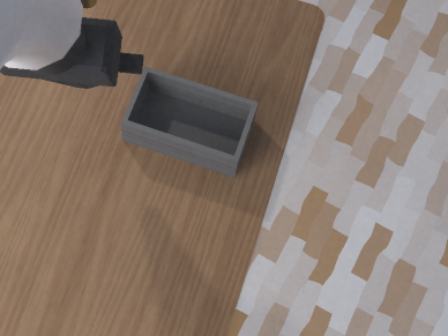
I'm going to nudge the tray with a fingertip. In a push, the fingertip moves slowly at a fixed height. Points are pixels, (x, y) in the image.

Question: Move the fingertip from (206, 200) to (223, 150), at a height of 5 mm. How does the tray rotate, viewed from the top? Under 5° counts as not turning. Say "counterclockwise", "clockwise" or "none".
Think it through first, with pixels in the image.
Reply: In the image, it goes mostly up.
The center of mass is at (189, 123). Projected to the push's height, it's at (188, 127).
The push's line passes right of the center of mass.
Pushing up, right of the center of mass, turns it counterclockwise.
Answer: counterclockwise
